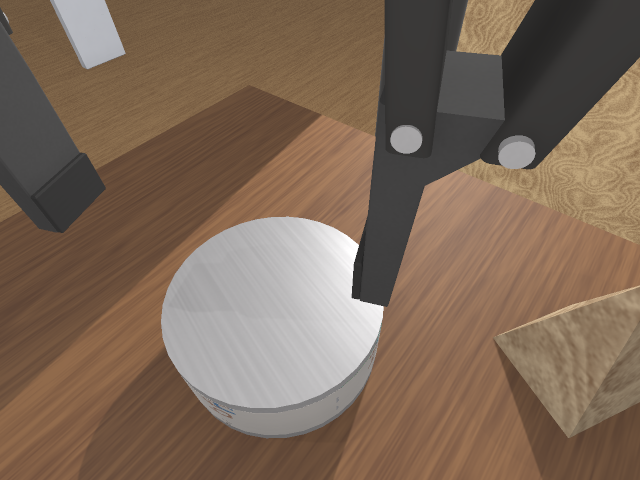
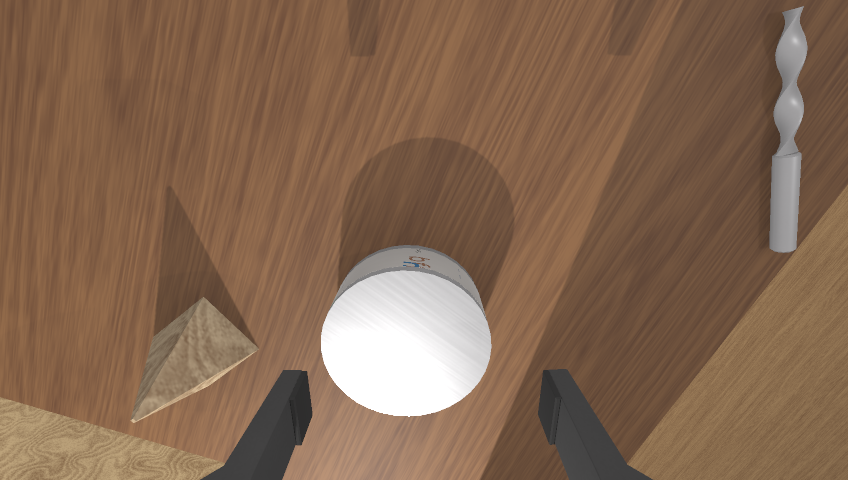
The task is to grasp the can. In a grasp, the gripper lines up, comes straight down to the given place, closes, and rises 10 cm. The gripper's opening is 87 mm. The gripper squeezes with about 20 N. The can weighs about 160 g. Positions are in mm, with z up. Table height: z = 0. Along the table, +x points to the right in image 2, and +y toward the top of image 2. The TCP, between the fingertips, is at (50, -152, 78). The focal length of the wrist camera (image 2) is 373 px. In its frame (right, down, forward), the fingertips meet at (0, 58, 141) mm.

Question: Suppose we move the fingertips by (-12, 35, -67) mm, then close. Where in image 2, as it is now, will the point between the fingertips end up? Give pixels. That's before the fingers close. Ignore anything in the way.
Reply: (402, 246)

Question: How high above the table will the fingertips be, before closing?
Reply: 12 mm

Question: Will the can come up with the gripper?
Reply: No

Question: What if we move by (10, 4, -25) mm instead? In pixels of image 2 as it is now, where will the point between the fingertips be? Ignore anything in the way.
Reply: (447, 345)

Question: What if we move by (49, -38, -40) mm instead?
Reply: (520, 397)

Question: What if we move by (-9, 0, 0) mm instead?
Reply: (401, 392)

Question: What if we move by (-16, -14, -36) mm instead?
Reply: (391, 362)

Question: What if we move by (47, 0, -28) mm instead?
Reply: (529, 347)
